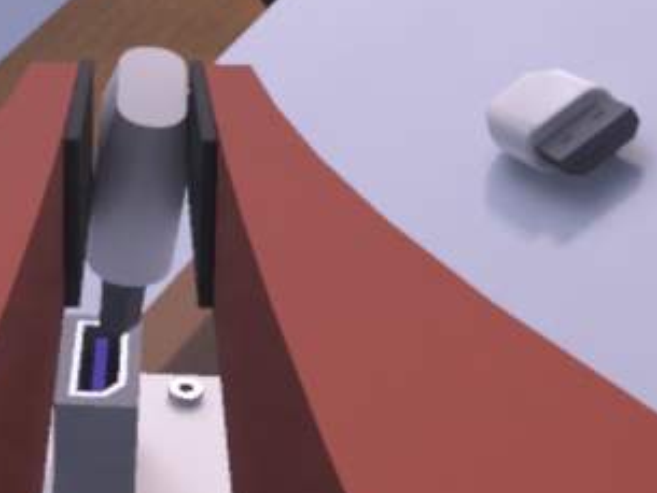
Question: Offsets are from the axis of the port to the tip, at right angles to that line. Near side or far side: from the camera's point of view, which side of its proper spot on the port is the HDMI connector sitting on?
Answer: Near side
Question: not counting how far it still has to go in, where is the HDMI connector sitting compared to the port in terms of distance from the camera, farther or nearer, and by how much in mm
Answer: nearer, 3.7 mm
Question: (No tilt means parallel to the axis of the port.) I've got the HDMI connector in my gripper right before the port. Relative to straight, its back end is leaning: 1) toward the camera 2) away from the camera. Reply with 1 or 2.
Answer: 1
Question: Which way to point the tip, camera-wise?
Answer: Toward the camera.
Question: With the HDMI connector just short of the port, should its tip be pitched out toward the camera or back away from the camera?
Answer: Out toward the camera
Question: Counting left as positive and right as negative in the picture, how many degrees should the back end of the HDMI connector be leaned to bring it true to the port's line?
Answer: 4°
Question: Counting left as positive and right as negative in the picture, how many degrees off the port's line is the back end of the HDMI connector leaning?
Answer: -4°
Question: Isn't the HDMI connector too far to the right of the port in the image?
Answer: Yes
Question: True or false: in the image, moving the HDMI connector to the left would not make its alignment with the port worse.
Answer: True
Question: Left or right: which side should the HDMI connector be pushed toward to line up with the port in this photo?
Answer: left
